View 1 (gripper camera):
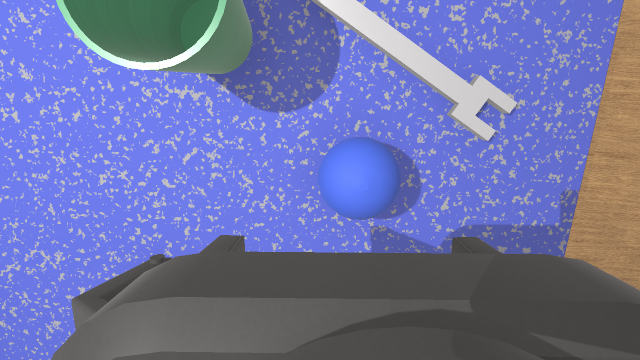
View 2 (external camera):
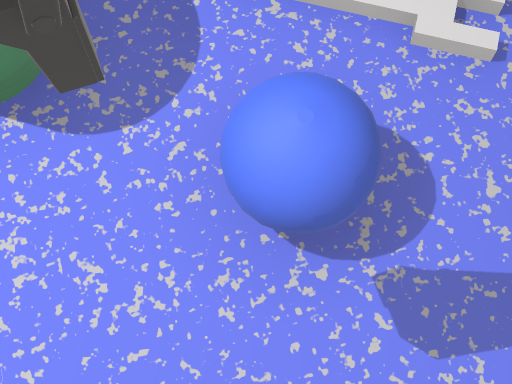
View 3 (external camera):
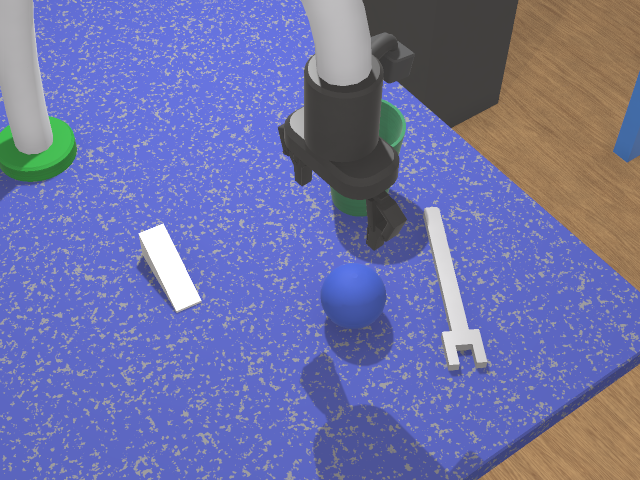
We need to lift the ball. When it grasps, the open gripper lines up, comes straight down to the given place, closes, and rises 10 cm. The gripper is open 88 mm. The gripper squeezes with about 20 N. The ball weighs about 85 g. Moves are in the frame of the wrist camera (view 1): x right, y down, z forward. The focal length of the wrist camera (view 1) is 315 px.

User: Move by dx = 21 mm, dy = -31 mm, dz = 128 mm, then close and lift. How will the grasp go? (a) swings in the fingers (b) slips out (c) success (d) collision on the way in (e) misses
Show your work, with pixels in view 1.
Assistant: Open fingertips: (306, 177) and (412, 178)
Their height above the table: 17 mm
Way in: clear.
The fingers overlap it by 48 mm from their tips.
Width at the pads: 64 mm
Once gripped, the pads press on it head-on.
Weight: about 85 g
Center of mass: (358, 178), 3 mm horizontally from the middle of where it's gripped
The pads can hold that.
Answer: c
